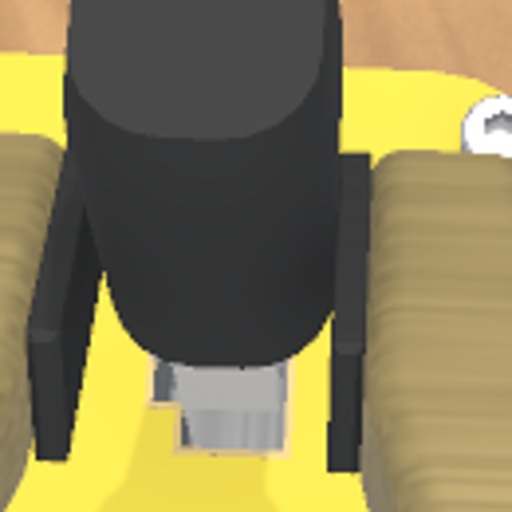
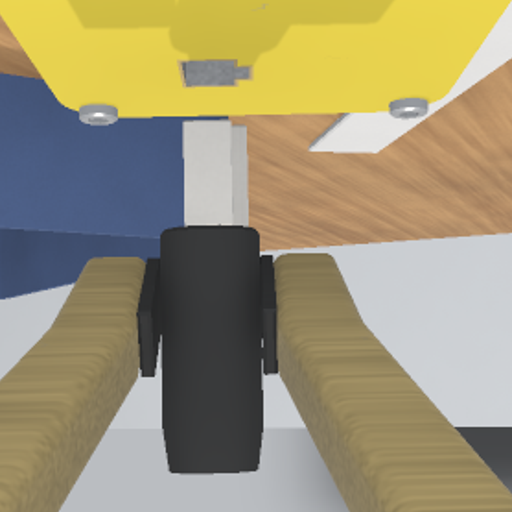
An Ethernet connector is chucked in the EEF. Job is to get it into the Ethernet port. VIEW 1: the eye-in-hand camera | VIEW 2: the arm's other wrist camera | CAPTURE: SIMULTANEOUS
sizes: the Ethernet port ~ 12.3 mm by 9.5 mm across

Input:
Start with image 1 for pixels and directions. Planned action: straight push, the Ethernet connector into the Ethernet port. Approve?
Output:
Yes. It's lined up and straight, so push it straight in.
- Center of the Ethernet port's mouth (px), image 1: [237, 366]
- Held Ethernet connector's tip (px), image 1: [235, 330]
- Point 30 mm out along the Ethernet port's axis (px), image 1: [218, 211]
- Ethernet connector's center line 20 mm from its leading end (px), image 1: [222, 223]
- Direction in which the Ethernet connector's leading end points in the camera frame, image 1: [-0.03, 0.35, 0.94]
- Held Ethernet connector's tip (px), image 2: [208, 129]
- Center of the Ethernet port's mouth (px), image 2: [209, 73]
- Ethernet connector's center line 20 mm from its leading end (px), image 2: [210, 267]
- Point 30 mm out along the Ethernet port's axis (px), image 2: [212, 280]
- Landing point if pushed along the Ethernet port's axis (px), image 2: [207, 73]
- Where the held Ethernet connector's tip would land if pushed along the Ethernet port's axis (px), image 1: [239, 367]
